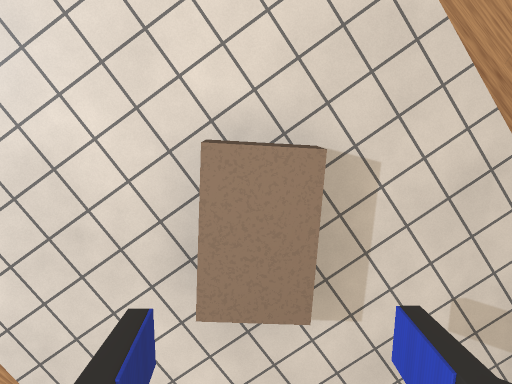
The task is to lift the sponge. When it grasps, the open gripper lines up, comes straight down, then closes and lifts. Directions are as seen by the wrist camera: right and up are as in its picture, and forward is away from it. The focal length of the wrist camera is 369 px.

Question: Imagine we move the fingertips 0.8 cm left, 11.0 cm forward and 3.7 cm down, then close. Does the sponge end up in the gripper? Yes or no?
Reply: No

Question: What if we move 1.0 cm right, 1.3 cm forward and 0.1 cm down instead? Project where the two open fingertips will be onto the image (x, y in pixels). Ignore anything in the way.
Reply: (195, 322) and (408, 320)
